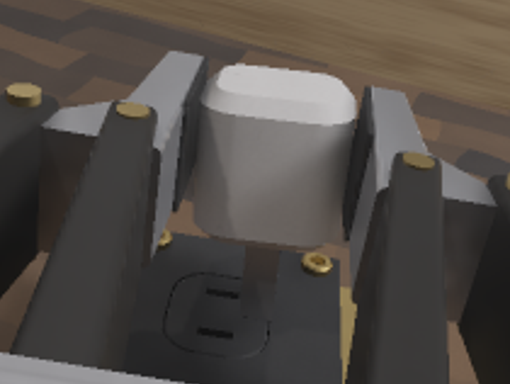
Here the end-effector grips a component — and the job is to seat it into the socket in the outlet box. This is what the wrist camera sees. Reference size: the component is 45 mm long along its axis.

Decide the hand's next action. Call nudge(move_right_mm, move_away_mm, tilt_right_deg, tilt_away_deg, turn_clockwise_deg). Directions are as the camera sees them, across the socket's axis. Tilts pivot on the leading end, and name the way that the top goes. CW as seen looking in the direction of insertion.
nudge(-7.3, -1.6, 4, -3, -1)
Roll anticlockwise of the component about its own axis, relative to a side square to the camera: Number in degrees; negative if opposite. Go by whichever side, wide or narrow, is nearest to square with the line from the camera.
-2
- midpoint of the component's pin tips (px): (258, 299)
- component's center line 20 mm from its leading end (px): (267, 210)
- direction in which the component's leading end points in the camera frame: [-0.11, 0.91, 0.40]
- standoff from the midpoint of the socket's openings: 3.5 mm
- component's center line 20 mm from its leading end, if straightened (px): (274, 214)
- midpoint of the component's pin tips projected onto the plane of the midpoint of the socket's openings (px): (256, 313)
